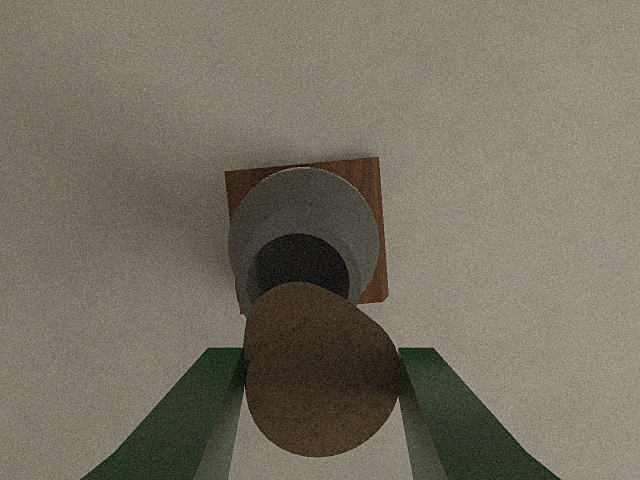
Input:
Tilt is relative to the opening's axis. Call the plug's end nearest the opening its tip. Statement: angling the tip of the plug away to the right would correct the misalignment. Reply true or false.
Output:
true

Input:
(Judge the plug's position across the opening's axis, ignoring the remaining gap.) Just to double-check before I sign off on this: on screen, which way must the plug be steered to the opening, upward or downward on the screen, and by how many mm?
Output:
Upward, 4.5 mm

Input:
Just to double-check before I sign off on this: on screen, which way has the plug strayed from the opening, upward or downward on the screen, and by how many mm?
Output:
Downward, 4.5 mm
